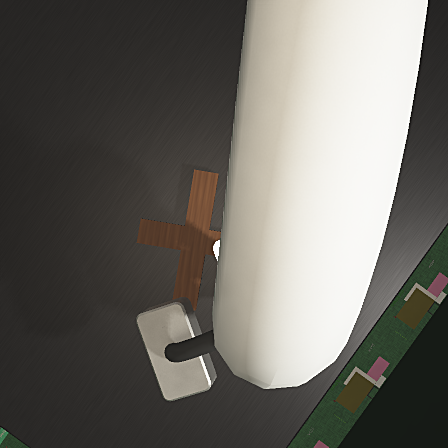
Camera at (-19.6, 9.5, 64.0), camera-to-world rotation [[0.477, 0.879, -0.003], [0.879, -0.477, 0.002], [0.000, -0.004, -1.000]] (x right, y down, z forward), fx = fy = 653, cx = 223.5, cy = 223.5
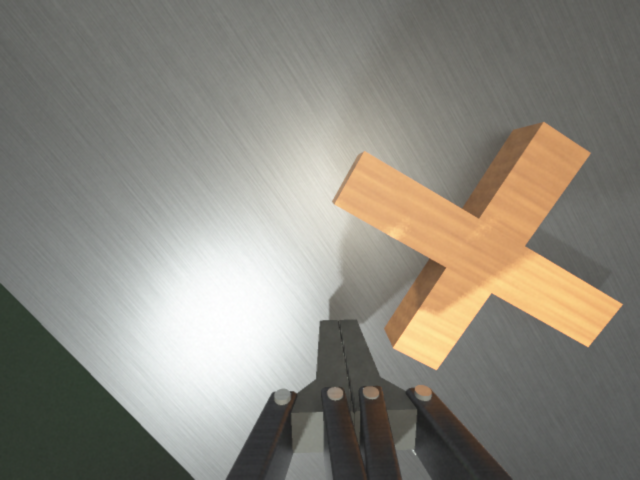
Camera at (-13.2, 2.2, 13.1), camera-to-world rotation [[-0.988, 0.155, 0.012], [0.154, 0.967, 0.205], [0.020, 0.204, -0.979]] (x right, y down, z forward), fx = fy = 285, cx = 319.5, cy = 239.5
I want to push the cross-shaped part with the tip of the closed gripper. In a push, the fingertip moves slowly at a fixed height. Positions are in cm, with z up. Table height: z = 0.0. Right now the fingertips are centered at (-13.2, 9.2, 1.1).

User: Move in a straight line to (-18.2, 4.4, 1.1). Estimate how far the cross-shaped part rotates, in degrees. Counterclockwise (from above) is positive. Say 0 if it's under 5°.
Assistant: -23
